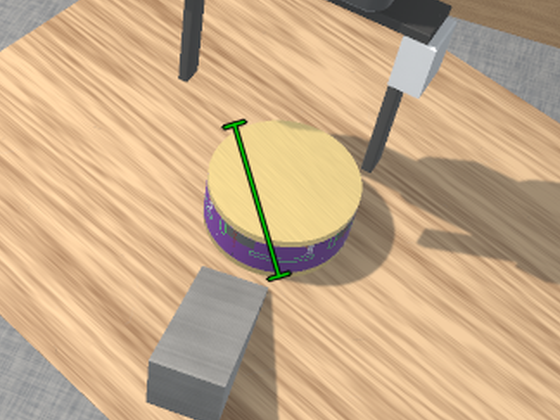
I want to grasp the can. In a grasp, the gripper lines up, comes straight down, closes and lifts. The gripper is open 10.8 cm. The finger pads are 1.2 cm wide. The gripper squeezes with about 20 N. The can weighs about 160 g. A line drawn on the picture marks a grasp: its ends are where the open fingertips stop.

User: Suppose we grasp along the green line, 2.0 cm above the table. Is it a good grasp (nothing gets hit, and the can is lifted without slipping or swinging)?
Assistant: Yes
